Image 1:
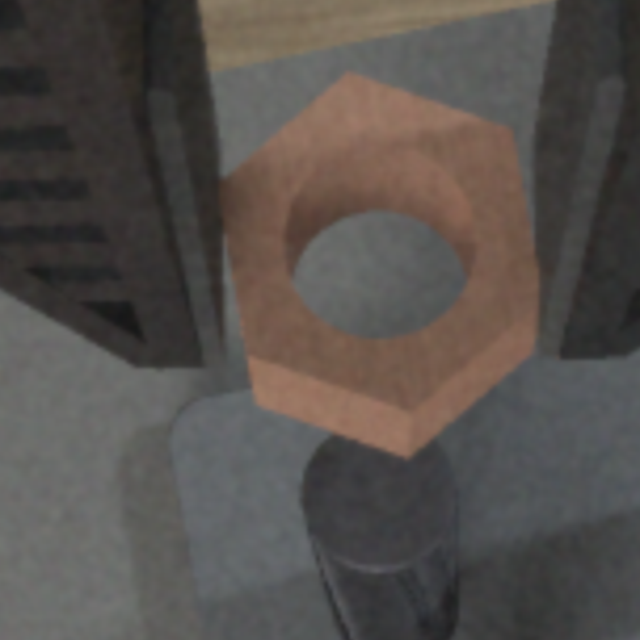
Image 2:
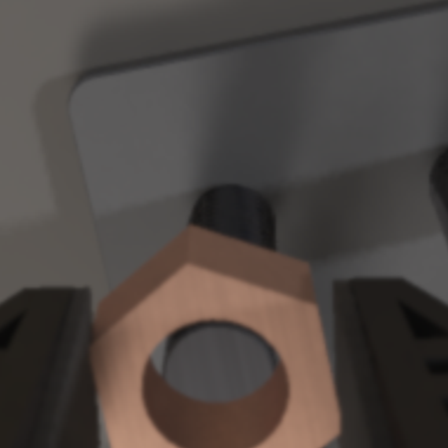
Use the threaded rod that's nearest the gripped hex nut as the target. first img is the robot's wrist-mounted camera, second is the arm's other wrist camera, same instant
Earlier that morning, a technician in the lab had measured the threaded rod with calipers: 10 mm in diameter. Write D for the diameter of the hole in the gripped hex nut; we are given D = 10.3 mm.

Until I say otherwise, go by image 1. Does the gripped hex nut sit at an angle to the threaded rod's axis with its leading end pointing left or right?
Left
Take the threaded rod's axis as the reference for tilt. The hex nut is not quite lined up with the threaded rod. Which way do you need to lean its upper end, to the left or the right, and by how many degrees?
To the left, 3°
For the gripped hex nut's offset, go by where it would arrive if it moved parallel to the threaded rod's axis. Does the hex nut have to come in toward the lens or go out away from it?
in
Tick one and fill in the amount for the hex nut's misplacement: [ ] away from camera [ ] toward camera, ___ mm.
Away from camera, 8.3 mm
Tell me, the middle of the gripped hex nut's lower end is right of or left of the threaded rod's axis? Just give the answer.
Right
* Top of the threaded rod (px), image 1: [379, 493]
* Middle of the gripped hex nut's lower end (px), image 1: [379, 301]
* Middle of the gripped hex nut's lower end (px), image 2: [215, 338]
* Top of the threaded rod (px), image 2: [218, 377]
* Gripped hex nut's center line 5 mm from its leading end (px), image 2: [215, 367]
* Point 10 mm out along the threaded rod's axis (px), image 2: [213, 437]
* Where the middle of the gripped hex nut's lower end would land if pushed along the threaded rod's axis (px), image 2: [220, 284]
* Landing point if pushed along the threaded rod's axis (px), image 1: [385, 357]
